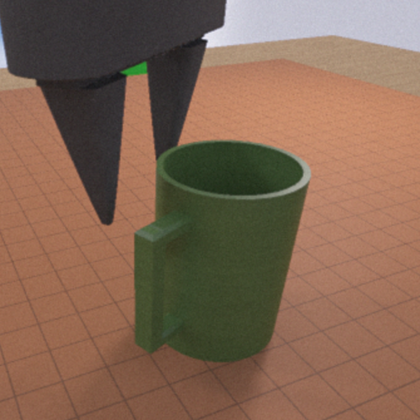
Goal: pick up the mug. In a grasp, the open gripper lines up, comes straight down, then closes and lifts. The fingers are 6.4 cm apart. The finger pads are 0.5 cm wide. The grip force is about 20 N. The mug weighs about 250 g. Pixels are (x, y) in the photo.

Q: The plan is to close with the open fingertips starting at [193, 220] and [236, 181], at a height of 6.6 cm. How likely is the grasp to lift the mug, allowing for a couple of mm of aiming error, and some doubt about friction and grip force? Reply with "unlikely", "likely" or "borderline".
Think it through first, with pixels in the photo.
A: Way in: clear.
The fingers overlap it by 3.8 cm from their tips.
Width at the pads: 1.0 cm
Once gripped, the pads press on it about 5° from head-on.
Weight: about 250 g
Center of mass: [213, 265], 4.2 cm horizontally from the middle of where it's gripped
The pads can hold that.
Answer: likely
